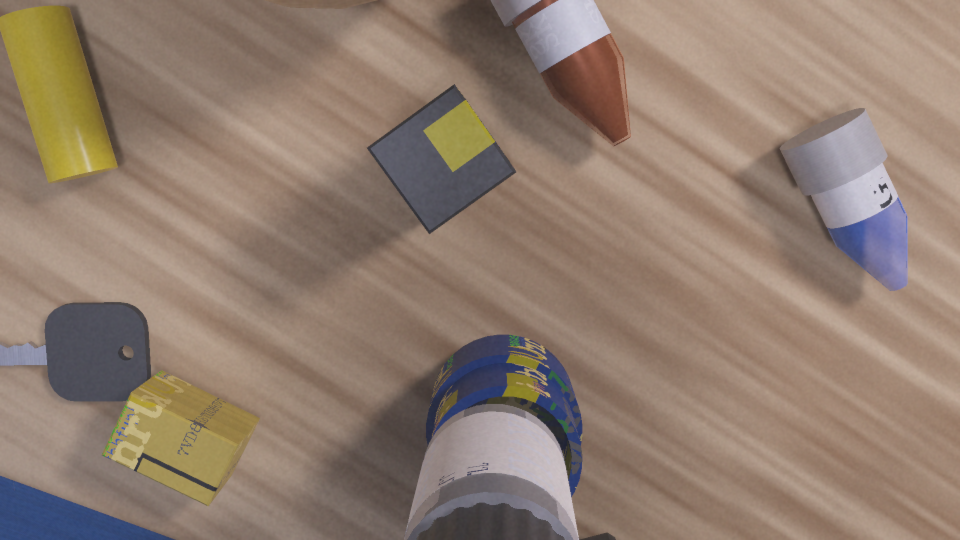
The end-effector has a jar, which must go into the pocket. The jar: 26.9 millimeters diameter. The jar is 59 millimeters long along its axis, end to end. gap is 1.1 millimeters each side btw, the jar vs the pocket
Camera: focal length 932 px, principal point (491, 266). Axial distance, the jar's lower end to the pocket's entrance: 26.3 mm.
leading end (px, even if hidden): (494, 469)
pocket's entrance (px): (505, 460)
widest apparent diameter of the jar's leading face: 120 px
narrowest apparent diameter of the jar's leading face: 114 px
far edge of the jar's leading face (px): (495, 525)
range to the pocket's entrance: 20.9 cm
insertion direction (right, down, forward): [0.00, -0.14, 0.99]
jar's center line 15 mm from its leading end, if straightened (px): (494, 499)
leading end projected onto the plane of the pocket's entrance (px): (493, 426)
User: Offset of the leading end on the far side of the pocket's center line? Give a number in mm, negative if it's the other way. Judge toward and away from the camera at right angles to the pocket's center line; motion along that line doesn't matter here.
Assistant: -7.9
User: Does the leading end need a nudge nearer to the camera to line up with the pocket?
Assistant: no
